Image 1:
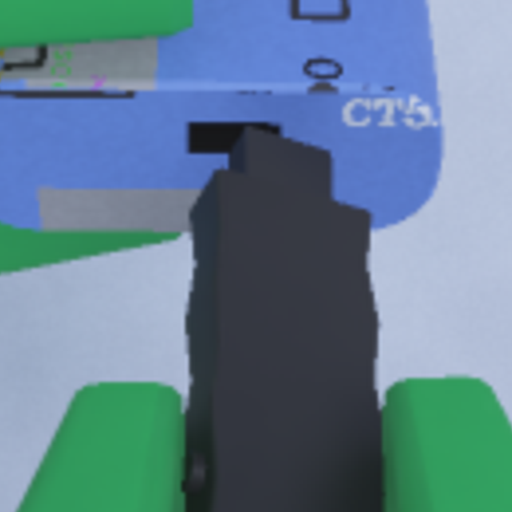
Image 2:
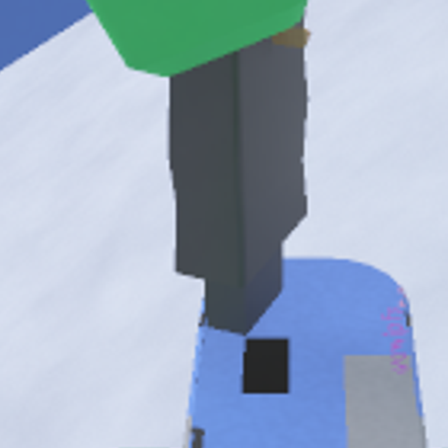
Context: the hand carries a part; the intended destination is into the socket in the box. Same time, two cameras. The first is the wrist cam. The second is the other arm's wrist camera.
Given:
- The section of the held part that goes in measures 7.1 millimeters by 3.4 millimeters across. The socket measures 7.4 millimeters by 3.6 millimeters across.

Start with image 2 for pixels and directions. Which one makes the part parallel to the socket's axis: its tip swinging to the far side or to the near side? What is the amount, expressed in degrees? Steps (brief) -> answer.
If it were straight, the part would be seen about 57° from end-on
It's seen about 57° from end-on
Its rear end leans 57 - 57 = 0°
Answer: 0°

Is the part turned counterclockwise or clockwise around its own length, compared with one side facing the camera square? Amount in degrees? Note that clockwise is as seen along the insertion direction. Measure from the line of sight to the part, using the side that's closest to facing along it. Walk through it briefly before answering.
Across its tip, its midline runs from [226, 304] to [265, 313]
Square to the camera, that would run from [224, 309] to [267, 308]
So it's rolled about 26° clockwise
Answer: Clockwise, 26°

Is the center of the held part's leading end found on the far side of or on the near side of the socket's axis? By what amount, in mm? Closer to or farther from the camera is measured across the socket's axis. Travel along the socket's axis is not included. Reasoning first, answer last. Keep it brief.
Image 2: tip at [245, 309], socket at [266, 365]
Image 1: tip at [279, 151], socket at [234, 138]
Let g be the gap along the axis, d the offset away from image 2's camera, and s the offset to the right in image 2
s ≈ -1.5 mm
In image 2 it looks 4.4 mm out along the axis: 0.81 g + 0.59 d + 0.01 s = 4.4
In image 1 it looks 3.5 mm across the axis (right is positive): 1.0 d + 0.05 s = 3.5
Solving: g = 2.8 mm, d = 3.6 mm
Answer: Far side, 3.6 mm

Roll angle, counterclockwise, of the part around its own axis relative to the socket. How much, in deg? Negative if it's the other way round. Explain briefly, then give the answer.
Across its tip, its midline runs from [226, 304] to [265, 313]
Matched to the socket, that would run from [224, 309] to [267, 309]
So it's rolled about 23° clockwise
Answer: -23

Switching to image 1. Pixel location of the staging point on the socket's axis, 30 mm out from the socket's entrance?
[229, 471]

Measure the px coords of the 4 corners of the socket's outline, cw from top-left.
[187, 122], [281, 123], [280, 155], [187, 154]

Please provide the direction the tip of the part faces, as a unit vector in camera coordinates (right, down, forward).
[-0.02, -0.71, 0.70]

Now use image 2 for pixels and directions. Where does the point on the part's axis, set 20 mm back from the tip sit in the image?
[239, 75]

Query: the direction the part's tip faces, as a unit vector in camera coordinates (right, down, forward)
[0.00, 0.87, 0.49]

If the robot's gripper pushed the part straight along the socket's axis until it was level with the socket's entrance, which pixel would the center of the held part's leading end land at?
[246, 339]

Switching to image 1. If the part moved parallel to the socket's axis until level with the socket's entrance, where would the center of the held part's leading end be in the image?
[279, 124]
